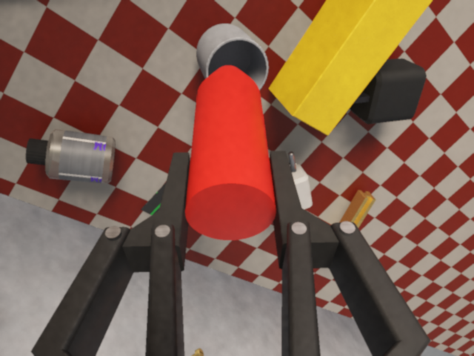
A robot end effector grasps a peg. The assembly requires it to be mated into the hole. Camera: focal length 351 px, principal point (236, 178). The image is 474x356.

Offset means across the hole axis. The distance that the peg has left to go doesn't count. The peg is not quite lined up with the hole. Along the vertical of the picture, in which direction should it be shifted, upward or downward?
Downward

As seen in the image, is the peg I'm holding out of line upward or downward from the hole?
upward

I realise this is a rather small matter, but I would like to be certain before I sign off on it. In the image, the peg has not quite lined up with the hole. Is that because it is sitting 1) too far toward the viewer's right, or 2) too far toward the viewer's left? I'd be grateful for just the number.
2

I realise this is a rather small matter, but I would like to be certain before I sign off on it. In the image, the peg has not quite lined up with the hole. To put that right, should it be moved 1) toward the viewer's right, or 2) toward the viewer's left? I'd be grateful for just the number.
1

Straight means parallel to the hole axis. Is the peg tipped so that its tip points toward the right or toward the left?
Its tip points toward the right.

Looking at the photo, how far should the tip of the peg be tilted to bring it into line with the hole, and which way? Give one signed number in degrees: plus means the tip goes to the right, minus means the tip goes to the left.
-12°

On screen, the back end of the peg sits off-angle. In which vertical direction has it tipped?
Down
